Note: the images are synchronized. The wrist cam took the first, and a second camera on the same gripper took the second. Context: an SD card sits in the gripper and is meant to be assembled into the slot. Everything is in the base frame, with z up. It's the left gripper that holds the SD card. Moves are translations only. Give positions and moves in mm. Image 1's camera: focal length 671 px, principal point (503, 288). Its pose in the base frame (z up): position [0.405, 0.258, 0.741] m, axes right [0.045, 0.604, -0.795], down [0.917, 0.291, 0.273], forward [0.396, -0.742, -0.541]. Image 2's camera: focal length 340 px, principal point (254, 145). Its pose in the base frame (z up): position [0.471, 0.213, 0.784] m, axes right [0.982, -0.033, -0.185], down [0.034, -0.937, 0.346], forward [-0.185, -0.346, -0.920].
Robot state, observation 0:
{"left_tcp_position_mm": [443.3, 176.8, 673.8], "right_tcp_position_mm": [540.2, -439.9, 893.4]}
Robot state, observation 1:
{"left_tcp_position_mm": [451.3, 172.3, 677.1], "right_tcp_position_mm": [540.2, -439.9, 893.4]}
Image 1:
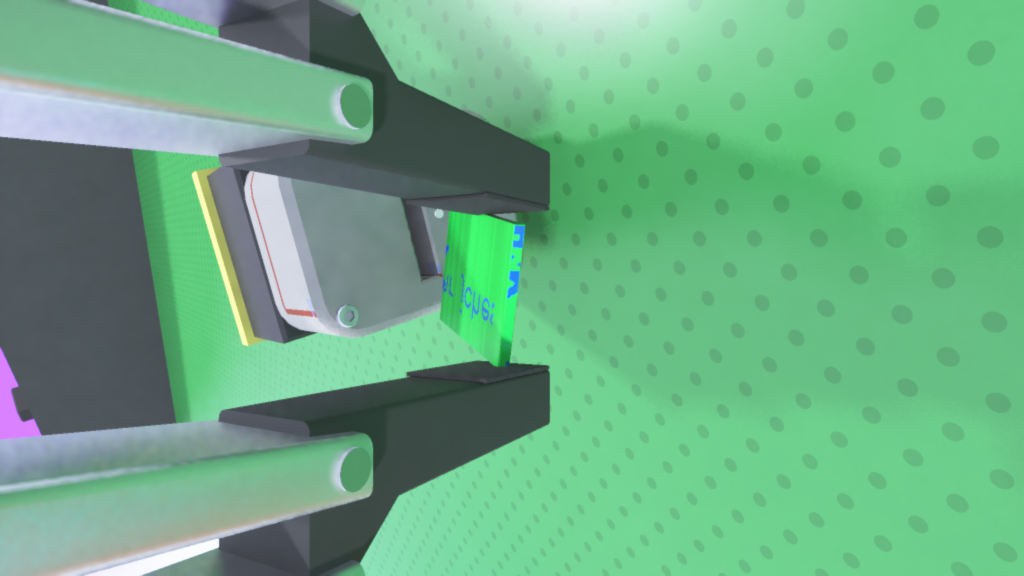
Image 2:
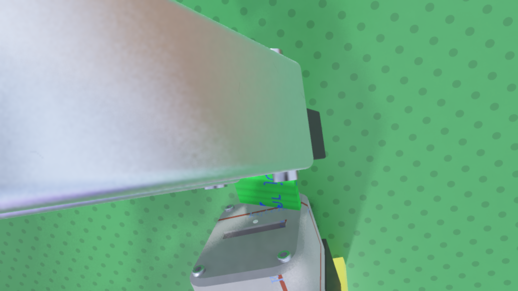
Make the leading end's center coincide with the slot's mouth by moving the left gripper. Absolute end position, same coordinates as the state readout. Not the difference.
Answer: [444.6, 161.0, 677.4]

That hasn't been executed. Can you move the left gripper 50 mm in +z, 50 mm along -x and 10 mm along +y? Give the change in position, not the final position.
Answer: [-50.0, 10.0, 50.0]
